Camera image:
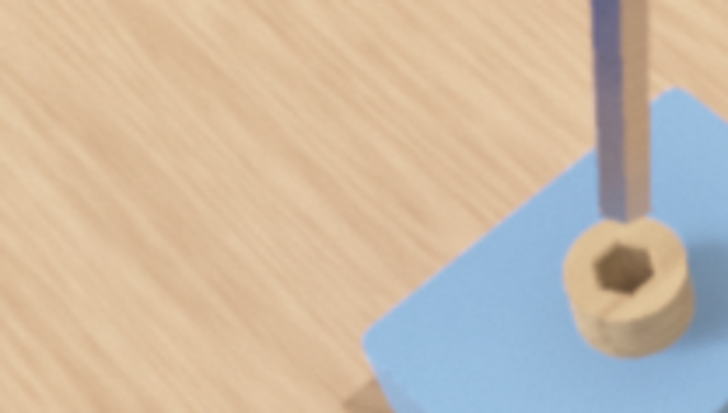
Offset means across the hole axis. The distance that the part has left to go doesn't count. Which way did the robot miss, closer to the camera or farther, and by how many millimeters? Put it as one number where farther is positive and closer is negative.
+0.9 mm
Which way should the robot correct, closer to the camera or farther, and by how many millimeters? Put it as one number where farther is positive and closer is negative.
-0.9 mm
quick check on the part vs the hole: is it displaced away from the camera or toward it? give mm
away from the camera, 0.9 mm
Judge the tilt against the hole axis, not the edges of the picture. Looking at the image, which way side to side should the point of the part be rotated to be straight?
Right
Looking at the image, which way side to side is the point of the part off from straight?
Left
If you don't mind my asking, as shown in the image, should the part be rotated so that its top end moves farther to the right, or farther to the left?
Its top end should move 8.2° farther to the left.
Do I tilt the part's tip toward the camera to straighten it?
No.
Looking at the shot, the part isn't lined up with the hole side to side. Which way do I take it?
Left
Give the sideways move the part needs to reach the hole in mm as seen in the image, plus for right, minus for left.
-1.9 mm
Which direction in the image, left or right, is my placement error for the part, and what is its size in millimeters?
Right, 1.9 mm
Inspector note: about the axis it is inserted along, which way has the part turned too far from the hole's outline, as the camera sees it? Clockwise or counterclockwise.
clockwise
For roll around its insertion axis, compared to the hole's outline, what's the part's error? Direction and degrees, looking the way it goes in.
Clockwise 6.6°
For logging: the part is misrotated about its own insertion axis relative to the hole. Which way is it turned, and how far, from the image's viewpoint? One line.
clockwise 6.6 degrees
